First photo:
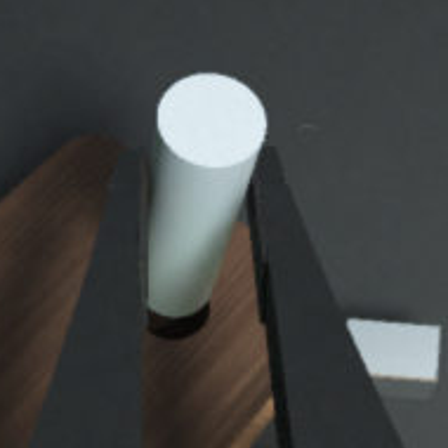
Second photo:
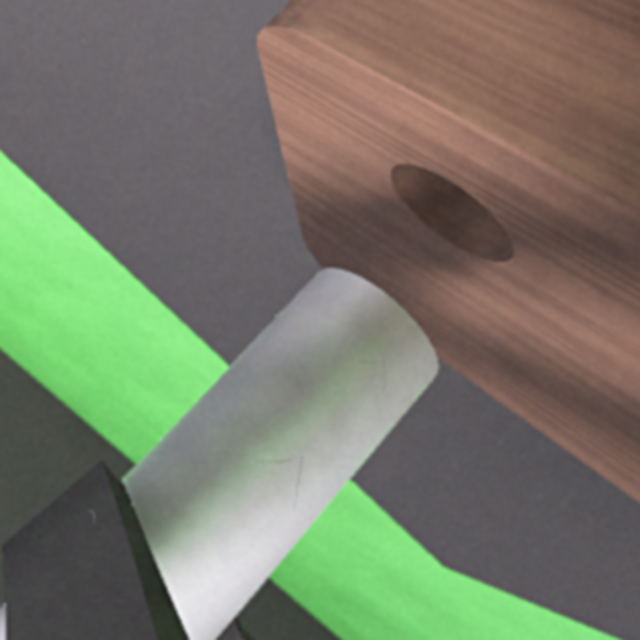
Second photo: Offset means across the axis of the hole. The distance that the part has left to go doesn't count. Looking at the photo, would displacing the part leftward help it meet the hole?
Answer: Yes

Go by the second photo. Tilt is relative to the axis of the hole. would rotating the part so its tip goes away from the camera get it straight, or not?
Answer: no

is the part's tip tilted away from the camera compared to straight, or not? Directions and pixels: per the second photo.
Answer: yes

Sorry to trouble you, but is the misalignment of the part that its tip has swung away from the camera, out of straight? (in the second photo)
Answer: Yes

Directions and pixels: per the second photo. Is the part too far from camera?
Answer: No

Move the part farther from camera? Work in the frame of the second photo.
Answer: Yes
